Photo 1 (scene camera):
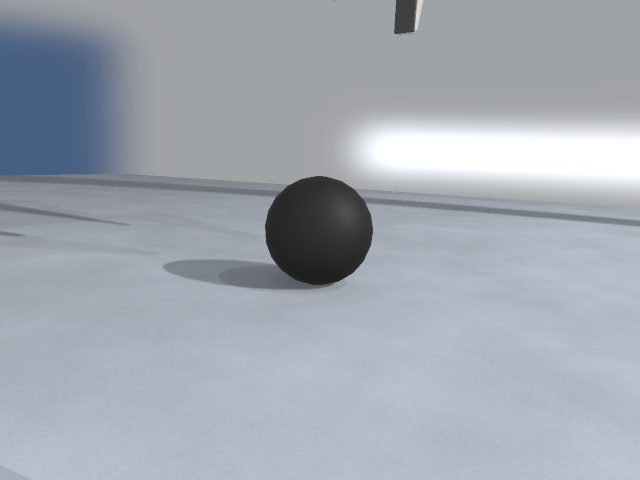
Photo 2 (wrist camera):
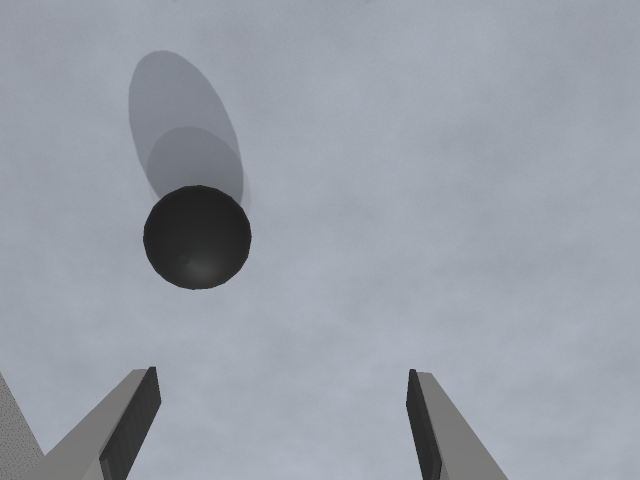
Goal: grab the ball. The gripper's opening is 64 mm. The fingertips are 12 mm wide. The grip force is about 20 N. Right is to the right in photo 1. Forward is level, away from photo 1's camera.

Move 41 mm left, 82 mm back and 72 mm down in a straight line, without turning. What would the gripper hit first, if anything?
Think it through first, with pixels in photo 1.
Path of the gripper's tip: (377, 17) to (278, 156)
Height above the table: 129 mm to 57 mm
Nothing is in the way.
Answer: Nothing
